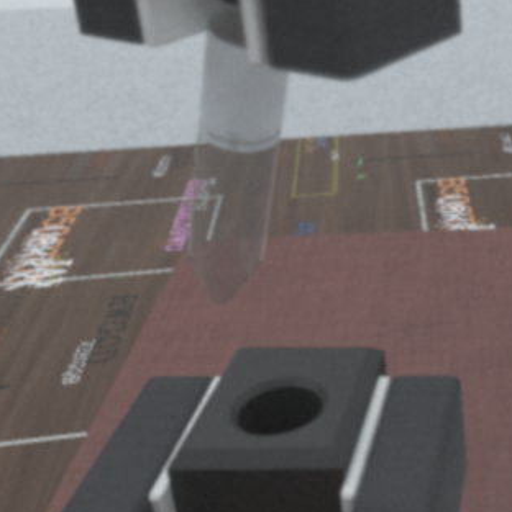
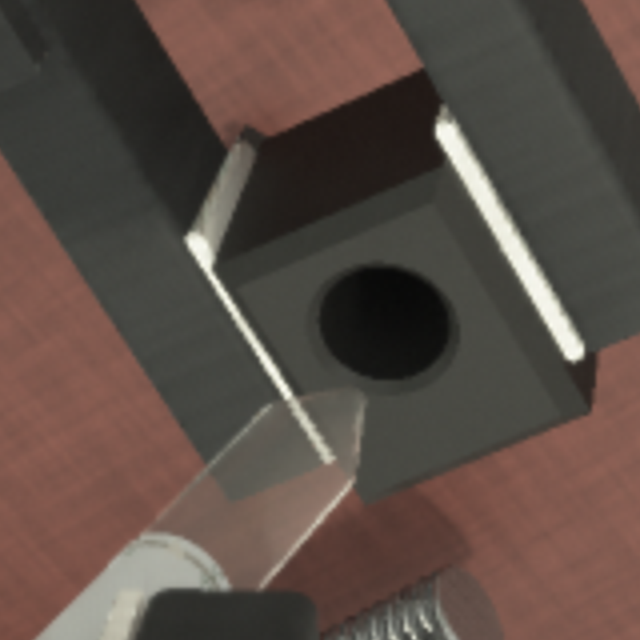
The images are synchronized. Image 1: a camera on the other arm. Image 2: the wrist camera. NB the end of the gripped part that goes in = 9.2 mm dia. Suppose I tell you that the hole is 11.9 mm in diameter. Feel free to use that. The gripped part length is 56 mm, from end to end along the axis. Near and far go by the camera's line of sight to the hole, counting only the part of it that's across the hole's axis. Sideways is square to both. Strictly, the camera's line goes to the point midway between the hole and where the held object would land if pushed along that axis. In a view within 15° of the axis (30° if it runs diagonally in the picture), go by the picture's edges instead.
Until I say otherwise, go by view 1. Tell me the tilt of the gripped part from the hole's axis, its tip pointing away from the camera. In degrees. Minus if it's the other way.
15
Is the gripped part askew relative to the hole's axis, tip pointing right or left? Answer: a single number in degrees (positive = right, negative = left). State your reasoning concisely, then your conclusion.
Tip at [220, 298]
30 mm back along its center line: [242, 110]
If it were straight, that would be at [183, 84]
The difference has a component of 53.5 px right
At about 8.96 px/mm, that's 53.5 / 8.96 = 6.0 mm
Its tail end leans asin(6.0 / 30) = 12° that way, so its tip points left
=> -12
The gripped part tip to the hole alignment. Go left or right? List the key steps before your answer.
Tip at [220, 298], hole at [279, 405]
Gap along the axis ≈ 21.1 mm
Pushed straight in, it lands at [242, 428]
Its miss has a component of 39.7 px left
Scale that way ≈ 7.48 px/mm
Offset = 39.7 / 7.48 = 5.3 mm
=> right
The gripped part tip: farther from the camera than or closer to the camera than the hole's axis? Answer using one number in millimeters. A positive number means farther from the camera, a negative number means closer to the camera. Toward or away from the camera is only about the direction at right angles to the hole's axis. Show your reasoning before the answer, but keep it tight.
View 1: tip at [220, 298], hole at [279, 405]
View 2: tip at [352, 398], hole at [382, 330]
Let g be the gap along the axis, d the offset away from view 1's camera, and s the offset to the right in view 1
s ≈ -5.3 mm
In view 1 it looks 15.2 mm out along the axis: 0.82 g + 0.57 d + 0.01 s = 15.2
In view 2 it looks -0.9 mm across the axis (right is positive): 0.9 d - 0.43 s = -0.9
Solving: g = 21.1 mm, d = -3.5 mm
=> -3.5
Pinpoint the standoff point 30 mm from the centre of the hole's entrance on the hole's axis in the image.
[251, 221]
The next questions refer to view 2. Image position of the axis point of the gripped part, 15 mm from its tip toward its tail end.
[261, 497]
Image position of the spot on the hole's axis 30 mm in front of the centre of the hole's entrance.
[329, 528]
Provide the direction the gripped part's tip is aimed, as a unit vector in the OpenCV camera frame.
[0.34, -0.37, 0.86]
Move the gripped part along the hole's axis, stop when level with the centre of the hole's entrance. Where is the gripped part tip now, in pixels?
[388, 268]
